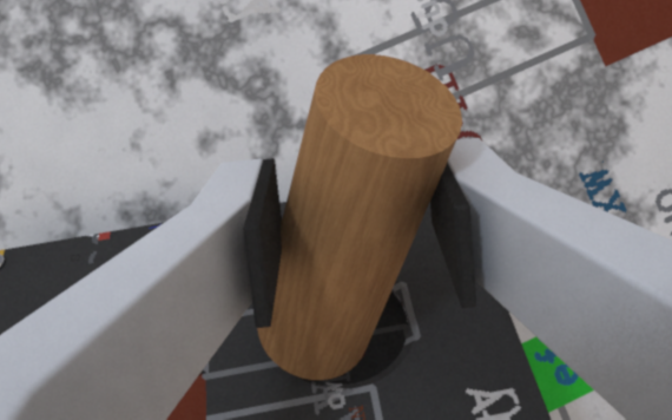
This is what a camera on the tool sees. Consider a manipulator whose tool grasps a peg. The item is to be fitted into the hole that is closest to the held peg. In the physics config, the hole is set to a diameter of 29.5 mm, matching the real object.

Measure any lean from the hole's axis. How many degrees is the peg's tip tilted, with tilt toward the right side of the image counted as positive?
-16°
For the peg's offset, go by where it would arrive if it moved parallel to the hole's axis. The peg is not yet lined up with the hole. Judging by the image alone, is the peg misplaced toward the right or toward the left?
Toward the left
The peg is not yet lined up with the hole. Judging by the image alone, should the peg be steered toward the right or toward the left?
Toward the right
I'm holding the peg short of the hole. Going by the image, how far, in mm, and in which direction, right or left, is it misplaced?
7.1 mm, left
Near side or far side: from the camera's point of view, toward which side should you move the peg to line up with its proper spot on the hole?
Far side
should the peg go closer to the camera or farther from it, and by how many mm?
farther from the camera, 2.3 mm
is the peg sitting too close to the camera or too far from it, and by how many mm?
too close to the camera, 2.3 mm
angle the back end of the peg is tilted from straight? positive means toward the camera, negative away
+4°
